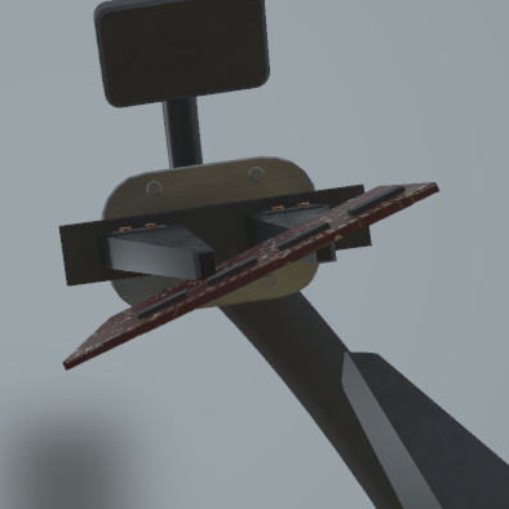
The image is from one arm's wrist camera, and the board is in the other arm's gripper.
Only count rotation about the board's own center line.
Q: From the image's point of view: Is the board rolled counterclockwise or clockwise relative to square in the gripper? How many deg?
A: 19° counterclockwise
